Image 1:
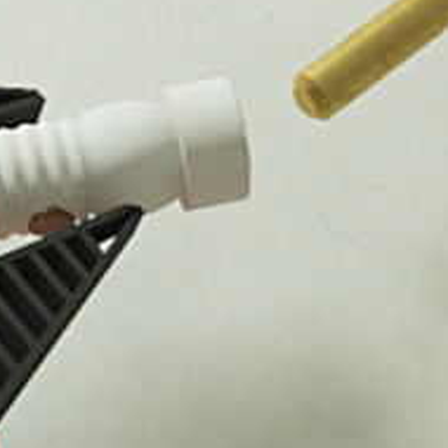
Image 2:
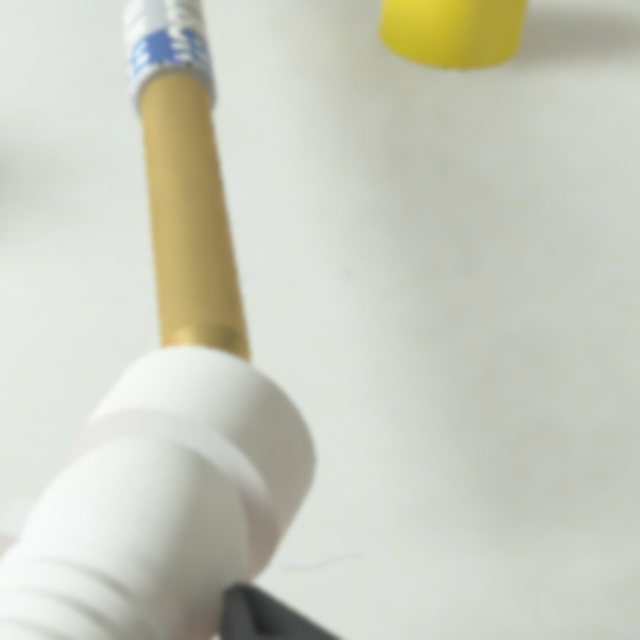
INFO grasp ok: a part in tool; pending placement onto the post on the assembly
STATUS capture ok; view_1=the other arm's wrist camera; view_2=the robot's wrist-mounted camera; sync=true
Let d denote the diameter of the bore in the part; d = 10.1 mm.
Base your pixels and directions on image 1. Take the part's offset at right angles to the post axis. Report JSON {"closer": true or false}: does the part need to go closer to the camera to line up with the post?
{"closer": false}
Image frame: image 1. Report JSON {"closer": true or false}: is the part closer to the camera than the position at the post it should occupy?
{"closer": true}
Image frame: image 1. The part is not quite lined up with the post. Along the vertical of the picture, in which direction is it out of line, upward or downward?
Upward
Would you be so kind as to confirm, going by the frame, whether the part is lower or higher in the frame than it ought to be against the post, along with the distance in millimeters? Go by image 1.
Higher, 2.3 mm
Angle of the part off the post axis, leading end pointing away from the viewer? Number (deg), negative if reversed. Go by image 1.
-9
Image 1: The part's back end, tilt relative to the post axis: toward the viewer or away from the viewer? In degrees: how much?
Away, 9°
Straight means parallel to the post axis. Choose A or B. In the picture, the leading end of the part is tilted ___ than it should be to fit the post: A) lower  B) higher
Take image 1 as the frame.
A
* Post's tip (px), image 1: [304, 103]
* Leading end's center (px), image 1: [235, 138]
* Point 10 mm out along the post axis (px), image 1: [262, 135]
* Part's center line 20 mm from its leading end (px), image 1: [120, 161]
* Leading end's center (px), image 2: [213, 437]
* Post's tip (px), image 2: [207, 369]
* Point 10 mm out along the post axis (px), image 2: [215, 430]
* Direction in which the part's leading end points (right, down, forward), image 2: [0.45, -0.50, 0.74]
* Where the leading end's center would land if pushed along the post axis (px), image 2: [201, 339]
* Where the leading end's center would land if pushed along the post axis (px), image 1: [303, 87]
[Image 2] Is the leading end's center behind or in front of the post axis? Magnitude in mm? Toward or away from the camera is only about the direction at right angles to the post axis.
In front, 4.1 mm
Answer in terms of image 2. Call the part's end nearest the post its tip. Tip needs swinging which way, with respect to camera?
Toward the camera.
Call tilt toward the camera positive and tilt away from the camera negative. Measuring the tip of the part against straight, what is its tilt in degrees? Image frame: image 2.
-5°
